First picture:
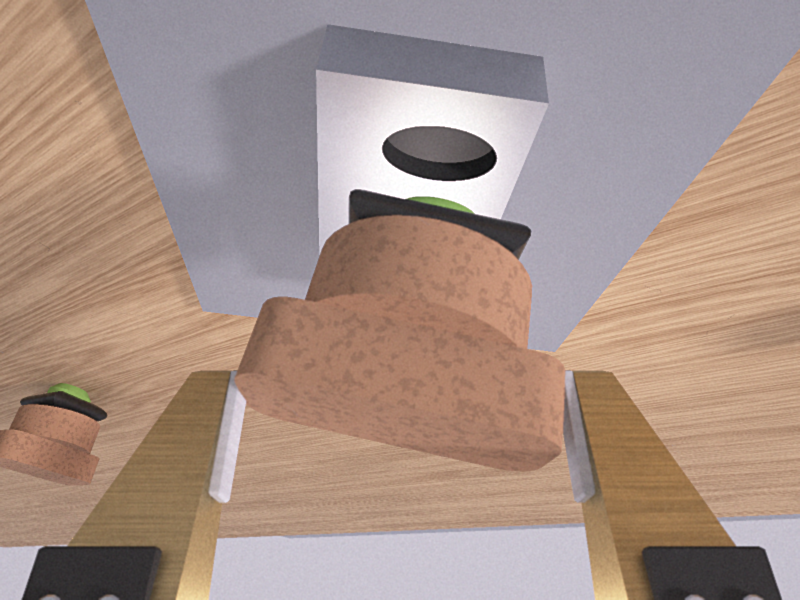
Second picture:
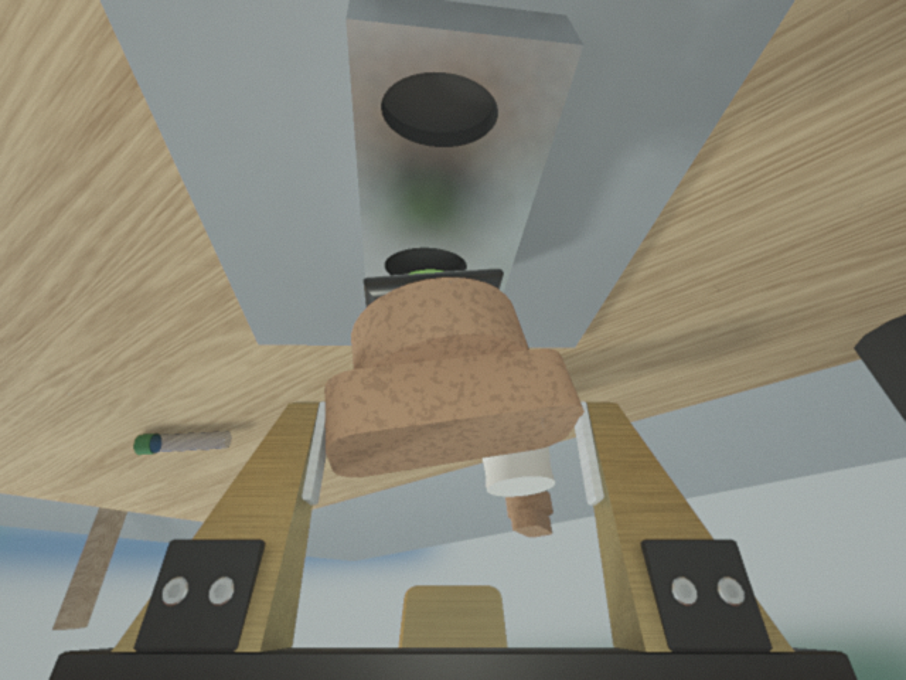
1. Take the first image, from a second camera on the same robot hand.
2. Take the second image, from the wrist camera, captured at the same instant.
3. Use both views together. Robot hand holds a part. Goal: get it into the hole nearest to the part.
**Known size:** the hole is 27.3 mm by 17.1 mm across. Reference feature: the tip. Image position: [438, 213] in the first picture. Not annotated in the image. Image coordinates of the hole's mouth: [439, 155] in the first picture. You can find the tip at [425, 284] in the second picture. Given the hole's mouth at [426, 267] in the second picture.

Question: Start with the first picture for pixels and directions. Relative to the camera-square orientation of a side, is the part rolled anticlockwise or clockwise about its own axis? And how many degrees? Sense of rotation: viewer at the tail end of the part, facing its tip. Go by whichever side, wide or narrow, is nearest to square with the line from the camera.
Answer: 1° clockwise
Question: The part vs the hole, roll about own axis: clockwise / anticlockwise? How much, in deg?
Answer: 1° anticlockwise
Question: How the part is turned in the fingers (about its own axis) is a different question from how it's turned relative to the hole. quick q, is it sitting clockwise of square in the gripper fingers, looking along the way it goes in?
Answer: yes
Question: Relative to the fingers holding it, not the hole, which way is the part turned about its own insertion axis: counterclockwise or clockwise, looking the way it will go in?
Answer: Clockwise
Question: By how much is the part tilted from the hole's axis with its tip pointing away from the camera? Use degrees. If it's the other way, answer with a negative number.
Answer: -1
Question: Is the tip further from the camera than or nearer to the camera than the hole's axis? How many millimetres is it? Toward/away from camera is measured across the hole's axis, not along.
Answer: 6 mm further
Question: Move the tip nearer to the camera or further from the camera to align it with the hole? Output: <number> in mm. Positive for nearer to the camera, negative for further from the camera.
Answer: 6
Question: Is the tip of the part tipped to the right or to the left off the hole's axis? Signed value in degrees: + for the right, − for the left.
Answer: 7
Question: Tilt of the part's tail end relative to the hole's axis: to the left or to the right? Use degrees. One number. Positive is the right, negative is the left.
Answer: -7
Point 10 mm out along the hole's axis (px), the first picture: [438, 186]
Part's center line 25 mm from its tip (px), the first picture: [418, 306]
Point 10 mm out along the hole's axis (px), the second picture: [427, 290]
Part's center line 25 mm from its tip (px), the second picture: [439, 351]
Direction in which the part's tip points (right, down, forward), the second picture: [-0.19, -0.79, 0.58]
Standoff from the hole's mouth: 13 mm
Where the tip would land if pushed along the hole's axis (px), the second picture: [423, 253]
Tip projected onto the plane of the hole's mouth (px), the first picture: [439, 173]
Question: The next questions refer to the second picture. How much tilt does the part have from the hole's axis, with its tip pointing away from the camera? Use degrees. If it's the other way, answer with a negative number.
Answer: 2
